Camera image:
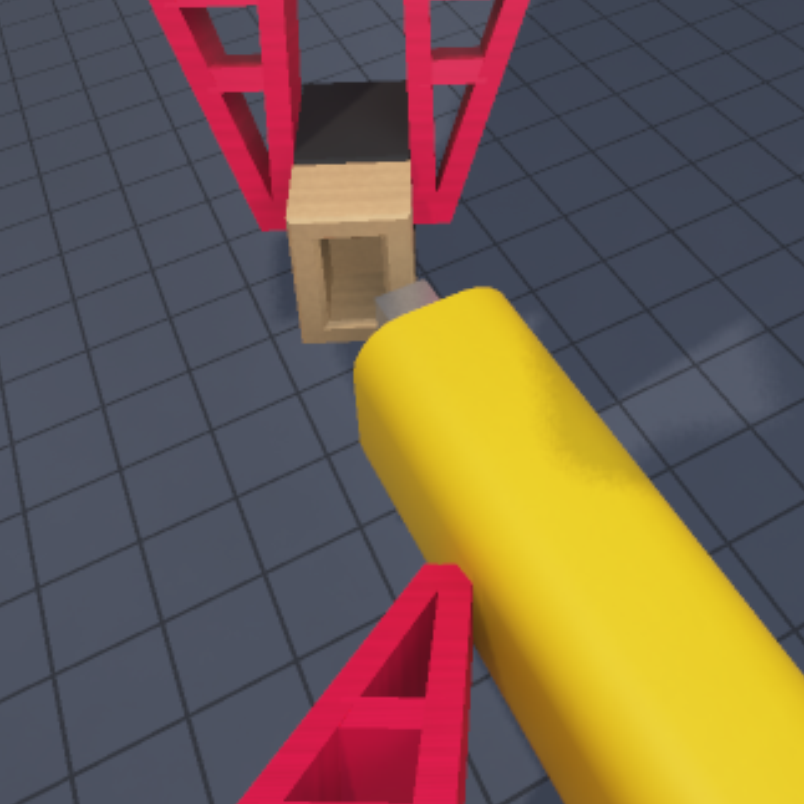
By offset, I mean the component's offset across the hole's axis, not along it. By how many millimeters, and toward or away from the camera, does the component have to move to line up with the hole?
3 mm toward the camera.

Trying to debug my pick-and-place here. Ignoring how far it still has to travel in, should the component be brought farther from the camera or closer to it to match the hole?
Closer

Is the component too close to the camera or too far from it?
Too far

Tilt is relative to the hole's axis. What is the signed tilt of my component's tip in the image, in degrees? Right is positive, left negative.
-25.7°

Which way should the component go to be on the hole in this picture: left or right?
left

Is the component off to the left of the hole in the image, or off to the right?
It's off to the right.

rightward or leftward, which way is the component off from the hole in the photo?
rightward
